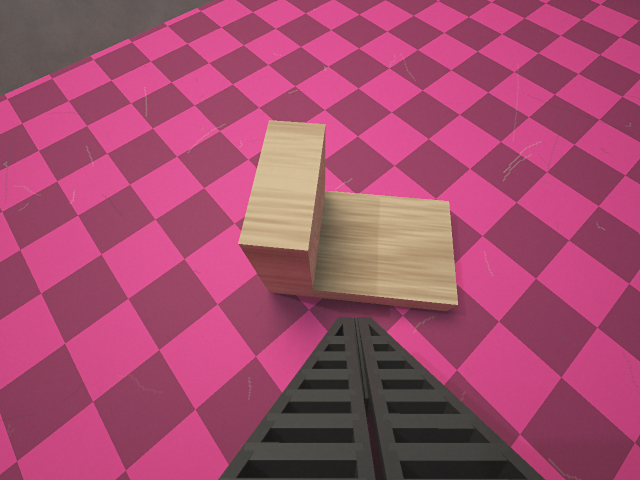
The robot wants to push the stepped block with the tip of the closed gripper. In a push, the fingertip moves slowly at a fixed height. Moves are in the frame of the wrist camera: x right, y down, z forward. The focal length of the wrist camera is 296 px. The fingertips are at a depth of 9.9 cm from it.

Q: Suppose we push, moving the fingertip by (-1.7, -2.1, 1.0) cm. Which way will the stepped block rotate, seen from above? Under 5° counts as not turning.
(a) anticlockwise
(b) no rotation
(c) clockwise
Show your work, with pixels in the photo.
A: The push goes from (353, 326) to (304, 261).
In the photo, it goes mostly up.
The center of mass is at (331, 231). Projected to the push's height, it's at (332, 210).
The push's line passes left of the center of mass.
Pushing up, left of the center of mass, turns it clockwise.
Answer: c
